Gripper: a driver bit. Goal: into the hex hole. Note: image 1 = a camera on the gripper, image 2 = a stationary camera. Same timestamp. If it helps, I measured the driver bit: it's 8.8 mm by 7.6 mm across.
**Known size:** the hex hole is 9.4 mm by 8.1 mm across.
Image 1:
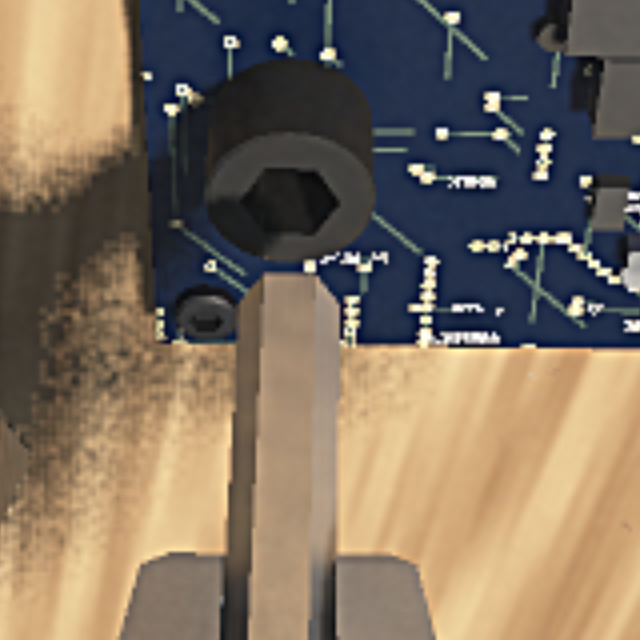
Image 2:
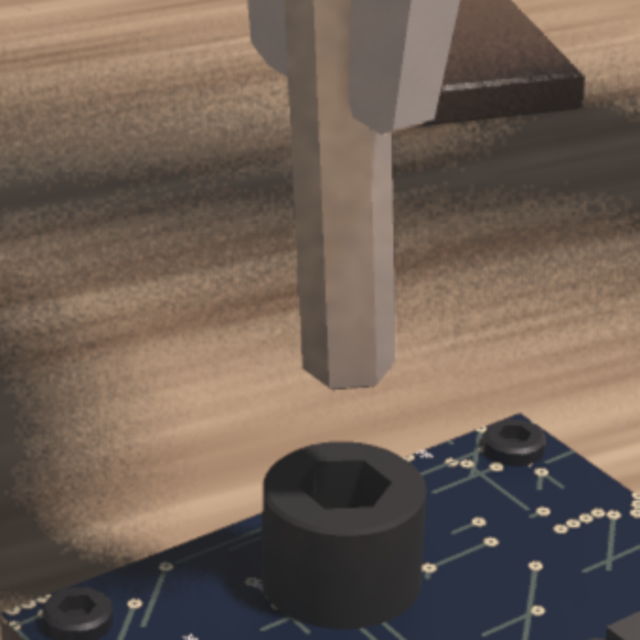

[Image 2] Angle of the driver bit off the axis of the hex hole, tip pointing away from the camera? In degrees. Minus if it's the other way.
1.6

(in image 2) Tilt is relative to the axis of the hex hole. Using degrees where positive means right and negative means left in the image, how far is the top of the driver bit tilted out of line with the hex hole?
-3.2°

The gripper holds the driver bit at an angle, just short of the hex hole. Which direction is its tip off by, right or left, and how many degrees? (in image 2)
Right, 3.2 degrees

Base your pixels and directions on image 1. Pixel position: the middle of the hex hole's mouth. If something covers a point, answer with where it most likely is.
[290, 202]

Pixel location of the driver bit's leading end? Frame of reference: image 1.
[289, 299]

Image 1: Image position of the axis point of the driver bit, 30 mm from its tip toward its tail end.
[280, 587]

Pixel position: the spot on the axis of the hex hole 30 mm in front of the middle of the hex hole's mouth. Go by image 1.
[286, 445]

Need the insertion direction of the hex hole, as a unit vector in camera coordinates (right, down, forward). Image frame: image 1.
[-0.03, -0.69, 0.73]

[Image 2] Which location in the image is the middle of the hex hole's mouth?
[344, 484]

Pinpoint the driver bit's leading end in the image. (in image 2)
[349, 369]

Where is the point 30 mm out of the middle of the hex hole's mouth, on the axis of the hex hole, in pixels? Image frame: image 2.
[353, 207]

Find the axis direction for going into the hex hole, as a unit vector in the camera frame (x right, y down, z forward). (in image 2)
[-0.03, 0.85, 0.53]

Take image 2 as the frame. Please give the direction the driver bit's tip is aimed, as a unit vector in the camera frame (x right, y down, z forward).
[0.03, 0.84, 0.55]

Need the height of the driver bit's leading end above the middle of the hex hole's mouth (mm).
13 mm

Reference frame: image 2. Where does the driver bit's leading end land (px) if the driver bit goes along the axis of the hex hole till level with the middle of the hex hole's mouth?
[345, 484]

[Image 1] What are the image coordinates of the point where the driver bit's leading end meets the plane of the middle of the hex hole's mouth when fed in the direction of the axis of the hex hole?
[291, 201]
